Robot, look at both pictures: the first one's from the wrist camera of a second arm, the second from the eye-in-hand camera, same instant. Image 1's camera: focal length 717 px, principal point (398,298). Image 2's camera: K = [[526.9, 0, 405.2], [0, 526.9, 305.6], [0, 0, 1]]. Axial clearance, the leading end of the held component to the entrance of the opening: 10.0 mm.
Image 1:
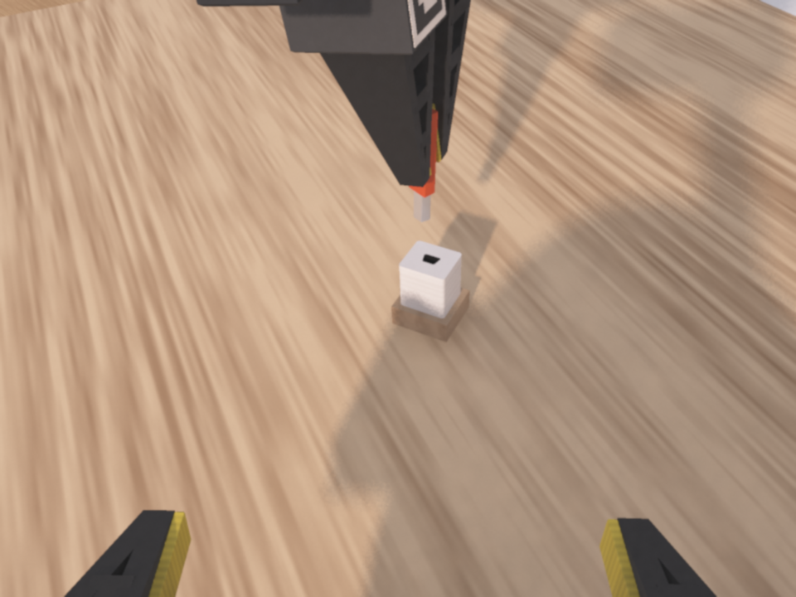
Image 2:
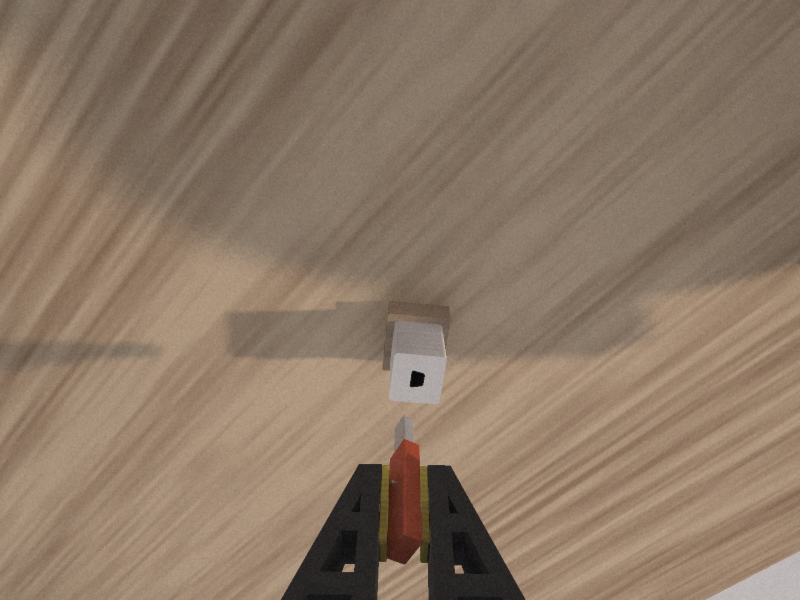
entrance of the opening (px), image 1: (430,259)
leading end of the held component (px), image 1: (421,217)
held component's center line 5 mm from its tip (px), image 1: (421,200)
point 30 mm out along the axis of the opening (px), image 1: (429,154)
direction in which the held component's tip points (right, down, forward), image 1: [0.00, 0.72, 0.69]
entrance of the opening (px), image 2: (417,379)
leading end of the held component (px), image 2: (404,423)
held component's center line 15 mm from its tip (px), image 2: (404,480)
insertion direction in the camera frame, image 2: [-0.01, -0.48, 0.88]
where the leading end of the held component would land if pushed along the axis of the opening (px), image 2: (404,392)
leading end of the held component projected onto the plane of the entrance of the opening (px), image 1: (421,249)
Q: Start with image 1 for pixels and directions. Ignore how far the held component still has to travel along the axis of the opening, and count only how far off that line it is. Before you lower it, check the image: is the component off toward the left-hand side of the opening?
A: Yes
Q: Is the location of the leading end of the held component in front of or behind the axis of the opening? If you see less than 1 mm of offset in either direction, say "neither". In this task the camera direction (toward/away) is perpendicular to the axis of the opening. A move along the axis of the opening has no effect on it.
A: behind
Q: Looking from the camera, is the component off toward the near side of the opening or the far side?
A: Far side
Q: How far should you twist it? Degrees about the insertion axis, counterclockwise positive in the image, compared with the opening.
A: +22
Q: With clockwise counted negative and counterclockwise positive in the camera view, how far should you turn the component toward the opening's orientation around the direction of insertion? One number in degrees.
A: +22°
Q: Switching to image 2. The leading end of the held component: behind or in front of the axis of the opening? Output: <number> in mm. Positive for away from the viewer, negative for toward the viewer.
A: 3.3
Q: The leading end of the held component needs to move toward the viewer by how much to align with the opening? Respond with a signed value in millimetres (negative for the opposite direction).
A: 3.3
